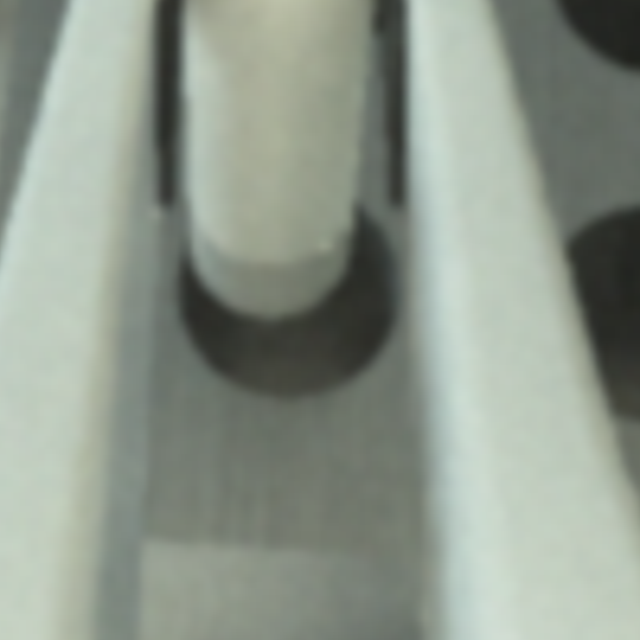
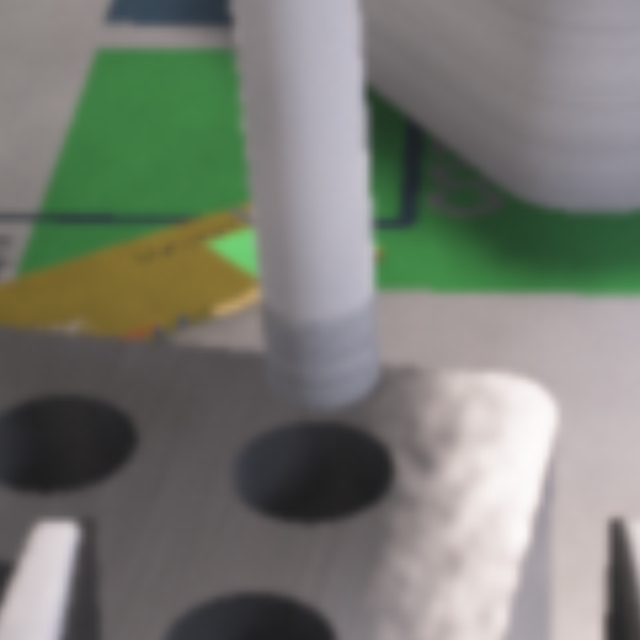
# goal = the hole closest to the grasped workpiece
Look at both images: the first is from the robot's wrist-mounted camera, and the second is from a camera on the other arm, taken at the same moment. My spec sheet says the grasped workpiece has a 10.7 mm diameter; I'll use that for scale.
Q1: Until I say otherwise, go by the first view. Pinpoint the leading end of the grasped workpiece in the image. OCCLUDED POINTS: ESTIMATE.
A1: (270, 245)
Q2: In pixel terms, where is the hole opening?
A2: (289, 287)
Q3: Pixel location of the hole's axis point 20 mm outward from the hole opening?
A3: (289, 189)
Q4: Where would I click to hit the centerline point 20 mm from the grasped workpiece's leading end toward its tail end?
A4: (274, 131)
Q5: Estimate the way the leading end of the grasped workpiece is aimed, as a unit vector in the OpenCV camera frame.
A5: [-0.02, 0.52, 0.85]
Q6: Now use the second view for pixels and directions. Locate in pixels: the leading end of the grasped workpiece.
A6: (323, 381)
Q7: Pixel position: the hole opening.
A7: (313, 471)
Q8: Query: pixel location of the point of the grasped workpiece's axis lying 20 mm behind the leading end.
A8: (310, 205)
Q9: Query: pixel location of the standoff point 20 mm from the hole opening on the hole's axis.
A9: (304, 302)
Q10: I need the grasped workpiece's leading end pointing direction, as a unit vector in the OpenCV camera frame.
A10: [0.05, 0.79, 0.61]
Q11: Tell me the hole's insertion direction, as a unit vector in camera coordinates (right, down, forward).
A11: [0.03, 0.80, 0.60]
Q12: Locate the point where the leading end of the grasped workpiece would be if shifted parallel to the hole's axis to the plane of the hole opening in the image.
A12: (327, 468)
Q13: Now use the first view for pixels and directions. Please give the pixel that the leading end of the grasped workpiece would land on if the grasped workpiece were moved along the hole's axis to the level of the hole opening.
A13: (270, 295)
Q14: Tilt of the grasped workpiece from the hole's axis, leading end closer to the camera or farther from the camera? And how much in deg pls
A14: 1.1 degrees closer
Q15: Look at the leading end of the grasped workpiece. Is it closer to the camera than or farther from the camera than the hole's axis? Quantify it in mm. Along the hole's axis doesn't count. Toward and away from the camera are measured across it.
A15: 0.5 mm closer
